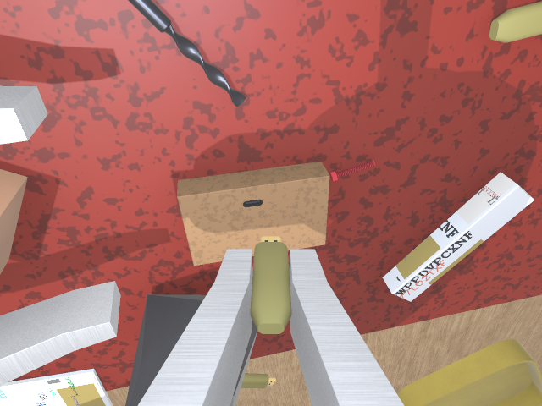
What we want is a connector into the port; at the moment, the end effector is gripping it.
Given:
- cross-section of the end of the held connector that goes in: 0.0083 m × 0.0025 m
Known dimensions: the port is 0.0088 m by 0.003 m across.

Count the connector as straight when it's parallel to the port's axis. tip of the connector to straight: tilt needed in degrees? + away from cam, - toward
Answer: -8°
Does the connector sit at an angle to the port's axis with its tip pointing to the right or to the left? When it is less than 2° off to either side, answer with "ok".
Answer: right
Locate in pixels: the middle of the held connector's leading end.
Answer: (270, 238)
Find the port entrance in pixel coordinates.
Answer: (252, 203)
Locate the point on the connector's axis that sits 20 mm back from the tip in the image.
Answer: (270, 270)
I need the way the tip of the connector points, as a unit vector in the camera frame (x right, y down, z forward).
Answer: [0.00, -0.49, 0.87]
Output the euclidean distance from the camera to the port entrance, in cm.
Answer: 16.6 cm
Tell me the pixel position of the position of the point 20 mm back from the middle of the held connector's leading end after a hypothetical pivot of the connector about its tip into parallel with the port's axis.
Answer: (281, 274)
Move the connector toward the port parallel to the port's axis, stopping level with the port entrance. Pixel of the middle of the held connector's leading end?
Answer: (260, 201)
